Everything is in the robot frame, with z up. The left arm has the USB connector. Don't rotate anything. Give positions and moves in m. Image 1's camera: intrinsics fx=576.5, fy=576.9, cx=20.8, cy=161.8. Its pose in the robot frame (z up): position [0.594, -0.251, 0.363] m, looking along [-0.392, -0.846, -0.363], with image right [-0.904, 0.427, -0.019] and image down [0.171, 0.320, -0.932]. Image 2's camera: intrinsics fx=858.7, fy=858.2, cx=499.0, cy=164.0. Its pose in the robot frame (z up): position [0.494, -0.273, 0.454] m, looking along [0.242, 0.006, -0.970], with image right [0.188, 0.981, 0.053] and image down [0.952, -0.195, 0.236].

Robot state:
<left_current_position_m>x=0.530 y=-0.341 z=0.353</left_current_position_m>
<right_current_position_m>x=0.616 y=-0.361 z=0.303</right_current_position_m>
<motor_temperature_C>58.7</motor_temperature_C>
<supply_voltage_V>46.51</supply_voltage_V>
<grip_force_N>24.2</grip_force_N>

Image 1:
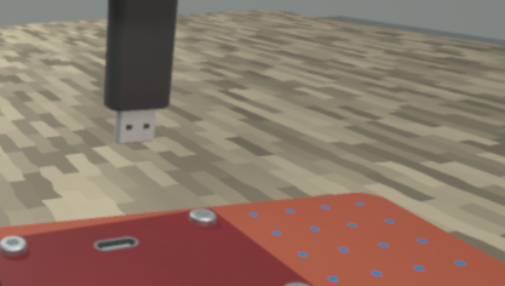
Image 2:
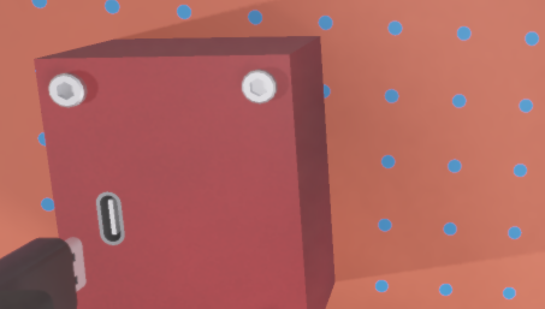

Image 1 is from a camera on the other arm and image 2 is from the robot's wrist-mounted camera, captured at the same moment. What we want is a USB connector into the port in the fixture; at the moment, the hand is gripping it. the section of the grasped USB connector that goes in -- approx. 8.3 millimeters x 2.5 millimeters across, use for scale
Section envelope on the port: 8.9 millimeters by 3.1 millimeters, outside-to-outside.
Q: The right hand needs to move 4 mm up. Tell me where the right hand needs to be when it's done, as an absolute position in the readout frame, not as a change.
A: x=0.616 y=-0.361 z=0.307
